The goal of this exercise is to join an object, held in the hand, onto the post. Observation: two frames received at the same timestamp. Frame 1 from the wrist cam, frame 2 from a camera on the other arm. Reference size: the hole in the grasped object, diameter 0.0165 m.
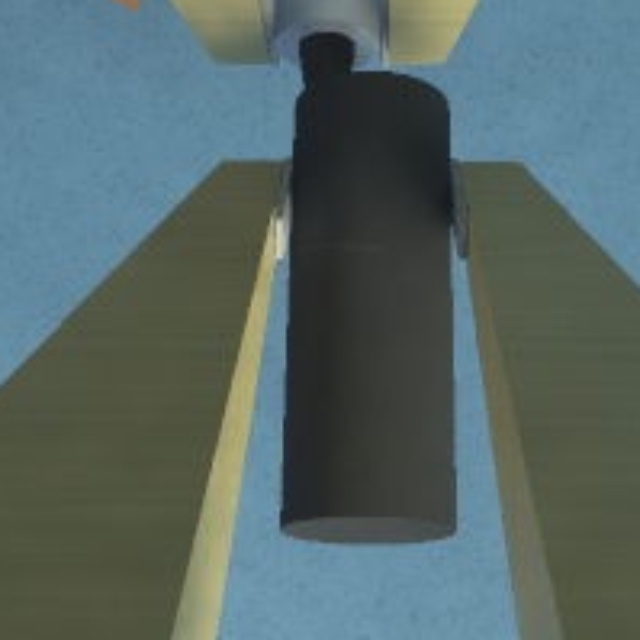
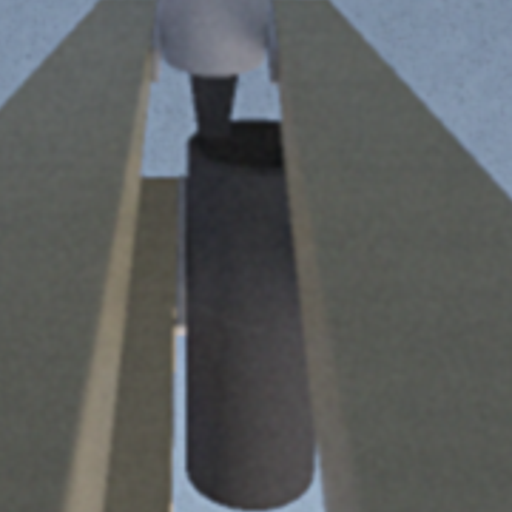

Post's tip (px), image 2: [213, 131]
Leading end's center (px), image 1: [372, 107]
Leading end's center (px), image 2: [257, 143]
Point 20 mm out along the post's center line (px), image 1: [321, 266]
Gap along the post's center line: 0.2 mm
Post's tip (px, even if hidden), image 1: [325, 119]
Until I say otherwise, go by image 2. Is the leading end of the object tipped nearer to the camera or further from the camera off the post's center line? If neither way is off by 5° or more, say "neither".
neither
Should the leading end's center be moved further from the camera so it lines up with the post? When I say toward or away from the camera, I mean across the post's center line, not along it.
Yes
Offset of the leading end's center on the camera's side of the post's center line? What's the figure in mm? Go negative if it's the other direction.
3.6
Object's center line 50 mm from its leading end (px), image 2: [250, 454]
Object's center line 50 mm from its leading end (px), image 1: [368, 512]
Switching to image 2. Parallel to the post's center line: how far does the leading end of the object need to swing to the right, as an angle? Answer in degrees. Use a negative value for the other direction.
0.0
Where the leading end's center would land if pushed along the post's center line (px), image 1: [372, 106]
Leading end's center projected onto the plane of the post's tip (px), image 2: [257, 142]
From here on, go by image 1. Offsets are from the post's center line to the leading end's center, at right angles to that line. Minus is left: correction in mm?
-5.9 mm
